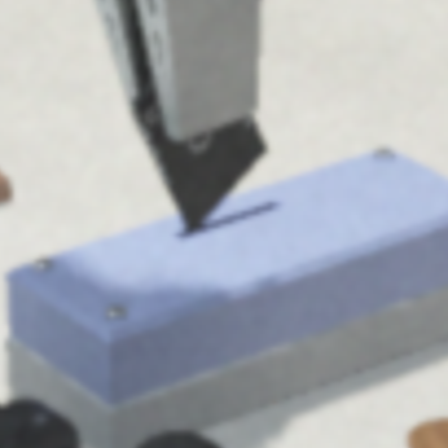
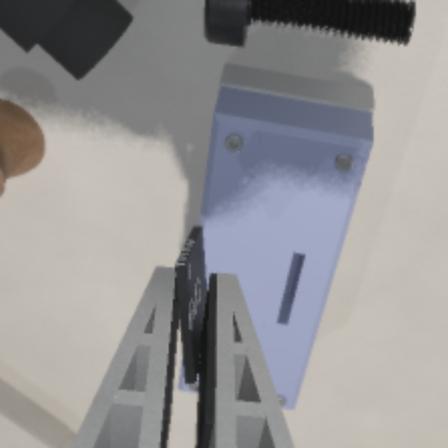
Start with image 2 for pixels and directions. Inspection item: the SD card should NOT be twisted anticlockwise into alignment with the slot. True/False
True

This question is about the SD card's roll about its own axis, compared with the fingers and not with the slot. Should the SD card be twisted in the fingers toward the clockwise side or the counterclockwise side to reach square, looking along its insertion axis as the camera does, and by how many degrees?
the clockwise side, 11 degrees

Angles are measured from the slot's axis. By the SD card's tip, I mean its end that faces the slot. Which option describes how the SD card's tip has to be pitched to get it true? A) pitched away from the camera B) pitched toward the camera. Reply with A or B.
B

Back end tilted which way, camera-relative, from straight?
Toward the camera.

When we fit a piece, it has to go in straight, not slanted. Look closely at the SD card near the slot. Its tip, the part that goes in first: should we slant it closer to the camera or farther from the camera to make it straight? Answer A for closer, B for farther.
A

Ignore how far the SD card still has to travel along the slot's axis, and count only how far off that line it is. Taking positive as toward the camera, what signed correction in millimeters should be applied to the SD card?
-16.4 mm

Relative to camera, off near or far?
Near

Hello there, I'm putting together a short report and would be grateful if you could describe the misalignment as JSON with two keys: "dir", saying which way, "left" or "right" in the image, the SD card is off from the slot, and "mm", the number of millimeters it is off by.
{"dir": "left", "mm": 21.8}

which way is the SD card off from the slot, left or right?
left
